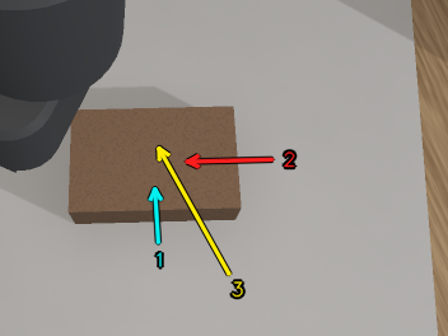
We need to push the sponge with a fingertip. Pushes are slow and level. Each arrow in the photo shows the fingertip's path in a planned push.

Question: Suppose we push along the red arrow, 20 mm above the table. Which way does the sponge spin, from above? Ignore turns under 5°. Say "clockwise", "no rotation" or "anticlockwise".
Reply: no rotation
